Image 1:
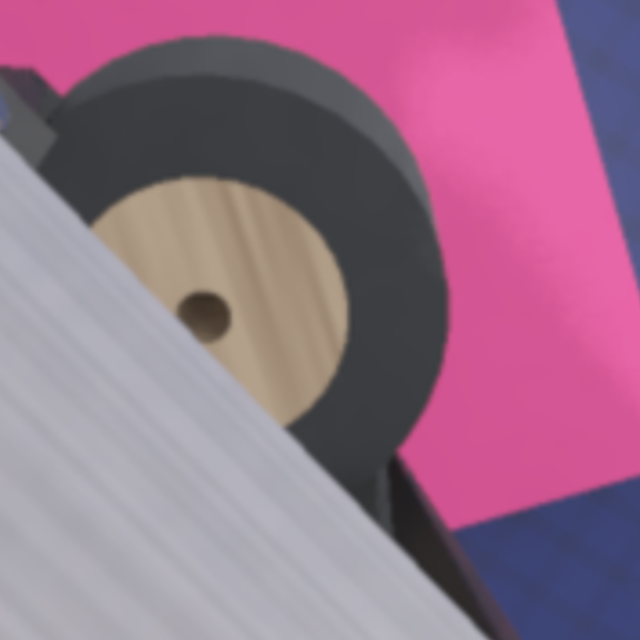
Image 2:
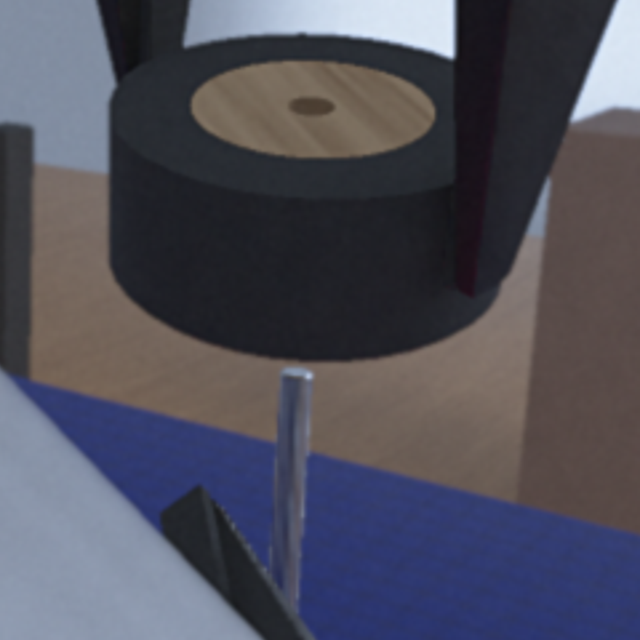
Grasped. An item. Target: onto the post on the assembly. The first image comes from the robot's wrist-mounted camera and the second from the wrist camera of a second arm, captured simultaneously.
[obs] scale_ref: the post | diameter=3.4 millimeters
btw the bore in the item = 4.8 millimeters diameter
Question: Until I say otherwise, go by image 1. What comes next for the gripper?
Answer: Swing the item's tail end 15.4° toward the top of the picture, pivoting on its leading end. Move the item 3 mm toward the bottom of the picture. Then push it straight on.
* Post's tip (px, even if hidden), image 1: x=223, y=272
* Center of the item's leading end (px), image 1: x=218, y=249
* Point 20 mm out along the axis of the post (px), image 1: x=213, y=286
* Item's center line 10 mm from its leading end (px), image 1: x=210, y=285
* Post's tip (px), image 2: x=296, y=371
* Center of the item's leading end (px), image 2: x=300, y=261
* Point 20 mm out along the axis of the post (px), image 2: x=308, y=189
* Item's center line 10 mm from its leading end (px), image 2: x=306, y=178
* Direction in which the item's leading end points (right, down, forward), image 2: [0.05, 0.87, 0.49]
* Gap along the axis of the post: 11 mm
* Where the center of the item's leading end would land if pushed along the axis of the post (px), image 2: x=293, y=363
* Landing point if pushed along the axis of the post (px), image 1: x=223, y=244
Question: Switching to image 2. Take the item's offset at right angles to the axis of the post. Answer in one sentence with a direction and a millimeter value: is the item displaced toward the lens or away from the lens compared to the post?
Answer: It is displaced 3 mm away from the lens.
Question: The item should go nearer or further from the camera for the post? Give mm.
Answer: Nearer, 3 mm.
